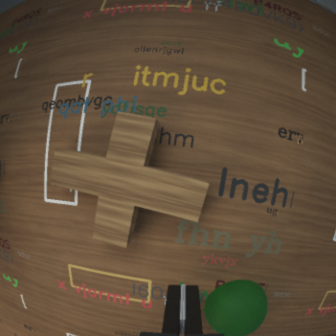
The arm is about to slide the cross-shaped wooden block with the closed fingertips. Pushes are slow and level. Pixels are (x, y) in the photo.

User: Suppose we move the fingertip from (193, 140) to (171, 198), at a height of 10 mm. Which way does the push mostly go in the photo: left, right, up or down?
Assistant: down

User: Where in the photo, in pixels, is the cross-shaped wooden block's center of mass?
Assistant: (123, 180)

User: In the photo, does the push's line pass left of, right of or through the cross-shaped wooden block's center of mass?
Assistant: Right of it

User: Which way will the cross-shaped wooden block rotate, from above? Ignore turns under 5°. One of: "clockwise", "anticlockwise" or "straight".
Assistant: clockwise
